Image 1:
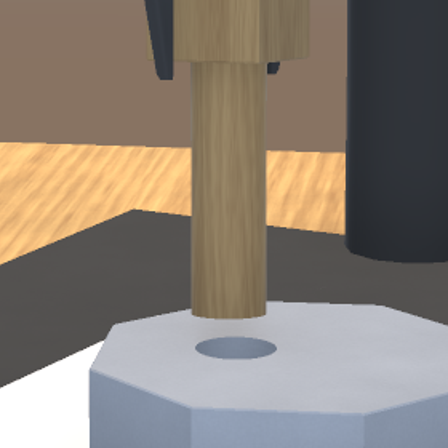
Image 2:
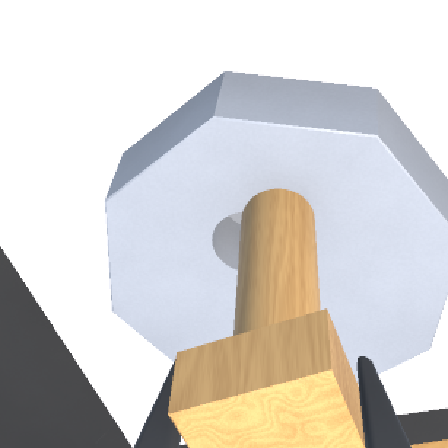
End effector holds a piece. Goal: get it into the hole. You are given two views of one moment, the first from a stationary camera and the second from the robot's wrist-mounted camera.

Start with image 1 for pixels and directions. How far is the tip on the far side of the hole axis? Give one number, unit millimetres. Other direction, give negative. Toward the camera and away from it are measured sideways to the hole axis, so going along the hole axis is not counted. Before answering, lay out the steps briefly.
Image 1: tip at [228, 313], hole at [236, 348]
Image 2: tip at [277, 221], hole at [249, 243]
Let g be the gap along the axis, d the offset away from image 1's camera, and s the offset to the right in image 1
s ≈ -2.0 mm
In image 1 it looks 9.0 mm out along the axis: 0.96 g + 0.28 d = 9.0
In image 2 it looks -6.8 mm out along the axis: 0.61 g - 0.64 d + 0.46 s = -6.8
Solving: g = 5.2 mm, d = 14.2 mm
=> 14.2
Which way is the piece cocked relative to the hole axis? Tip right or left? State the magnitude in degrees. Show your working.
Tip at [228, 313]
50 mm back along its center line: [228, 121]
If it were straight, that would be at [230, 124]
The difference has a component of 1.6 px left
At about 3.9 px/mm, that's 1.6 / 3.9 = 0.4 mm
Its rear end leans asin(0.4 / 50) = 0° that way
=> 0°
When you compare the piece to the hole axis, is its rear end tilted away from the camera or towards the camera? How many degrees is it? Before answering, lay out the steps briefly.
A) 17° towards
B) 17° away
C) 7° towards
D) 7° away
Tip at [228, 313]
50 mm back along its center line: [228, 121]
If it were straight, that would be at [230, 124]
The difference has a component of 4.3 px away from the camera
At about 0.75 px/mm, that's 4.3 / 0.75 = 5.7 mm
Its rear end leans asin(5.7 / 50) = 7° that way, so its tip points towards the camera
=> D
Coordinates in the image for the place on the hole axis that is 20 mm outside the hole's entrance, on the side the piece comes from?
[236, 272]
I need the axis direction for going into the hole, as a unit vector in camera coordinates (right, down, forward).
[-0.01, 0.96, 0.28]
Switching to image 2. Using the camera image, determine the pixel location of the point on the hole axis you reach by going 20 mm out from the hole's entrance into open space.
[241, 288]
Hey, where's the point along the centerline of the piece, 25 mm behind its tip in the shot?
[277, 274]
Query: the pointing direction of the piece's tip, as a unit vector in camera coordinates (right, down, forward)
[0.02, -0.66, 0.75]
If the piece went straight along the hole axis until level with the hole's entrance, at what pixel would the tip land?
[279, 210]
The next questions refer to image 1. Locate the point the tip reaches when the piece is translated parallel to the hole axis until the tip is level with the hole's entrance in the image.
[228, 332]
